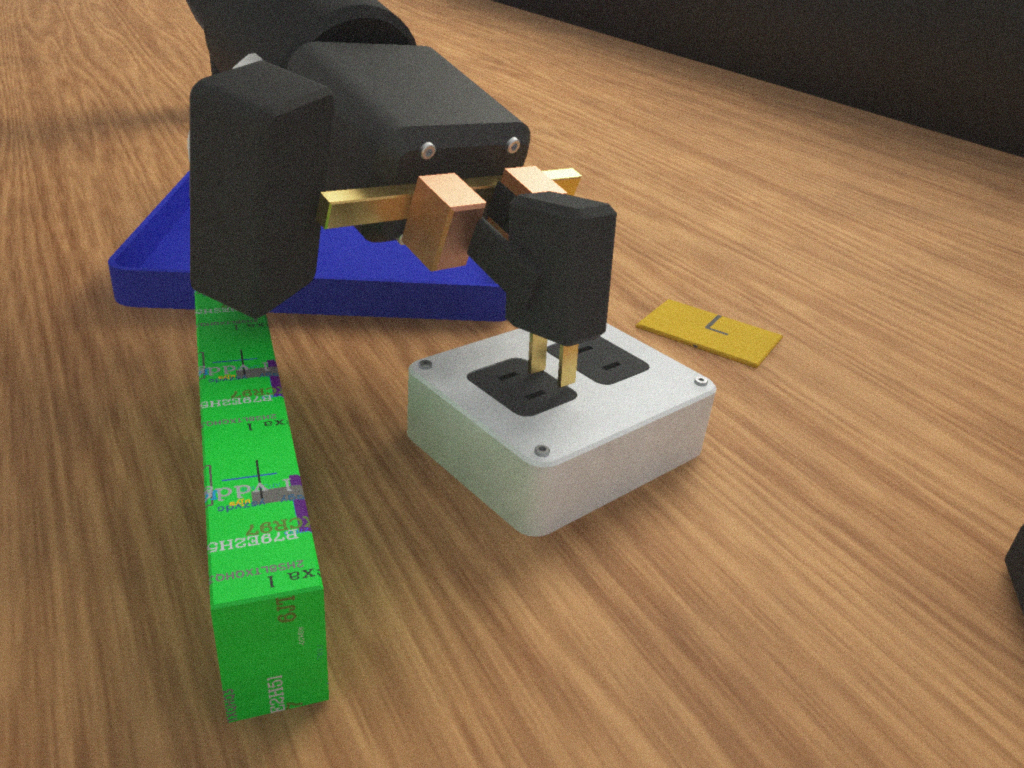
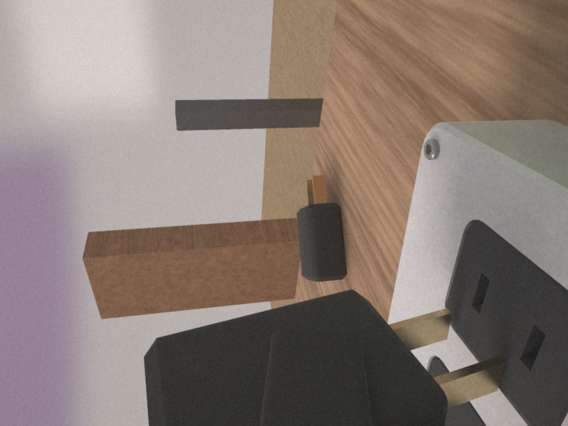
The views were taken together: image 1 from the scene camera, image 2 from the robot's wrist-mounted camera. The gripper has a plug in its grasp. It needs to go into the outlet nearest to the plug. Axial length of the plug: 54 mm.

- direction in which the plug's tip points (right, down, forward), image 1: [-0.04, 0.92, 0.39]

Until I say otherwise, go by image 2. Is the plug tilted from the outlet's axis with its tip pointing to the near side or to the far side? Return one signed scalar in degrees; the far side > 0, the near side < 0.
2.5
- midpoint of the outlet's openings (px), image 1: (521, 385)
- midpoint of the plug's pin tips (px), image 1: (551, 378)
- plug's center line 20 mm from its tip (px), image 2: (370, 378)

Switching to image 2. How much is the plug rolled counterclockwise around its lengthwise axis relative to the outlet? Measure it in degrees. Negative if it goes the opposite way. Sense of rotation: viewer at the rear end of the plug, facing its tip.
2.1

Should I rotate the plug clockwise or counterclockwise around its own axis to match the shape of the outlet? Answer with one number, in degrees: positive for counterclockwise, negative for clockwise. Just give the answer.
-2.1
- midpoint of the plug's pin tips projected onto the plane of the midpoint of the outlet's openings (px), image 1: (550, 381)
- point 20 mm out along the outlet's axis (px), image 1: (527, 325)

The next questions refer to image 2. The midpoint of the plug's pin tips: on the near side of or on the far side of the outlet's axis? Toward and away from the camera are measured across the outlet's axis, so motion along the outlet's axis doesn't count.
far side

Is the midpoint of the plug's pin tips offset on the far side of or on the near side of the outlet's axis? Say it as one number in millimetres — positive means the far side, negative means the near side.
8.8
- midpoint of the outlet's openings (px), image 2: (504, 318)
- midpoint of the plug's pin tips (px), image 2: (472, 346)
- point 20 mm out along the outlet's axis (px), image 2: (387, 333)

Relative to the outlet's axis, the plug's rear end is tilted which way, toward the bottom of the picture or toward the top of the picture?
down
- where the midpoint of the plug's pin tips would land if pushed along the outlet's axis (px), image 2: (478, 345)
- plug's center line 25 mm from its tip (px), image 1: (556, 299)

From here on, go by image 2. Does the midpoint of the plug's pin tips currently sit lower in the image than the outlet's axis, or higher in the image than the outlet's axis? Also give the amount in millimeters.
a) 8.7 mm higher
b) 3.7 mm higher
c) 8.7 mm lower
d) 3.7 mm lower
d
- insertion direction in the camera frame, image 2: [0.98, -0.06, 0.20]
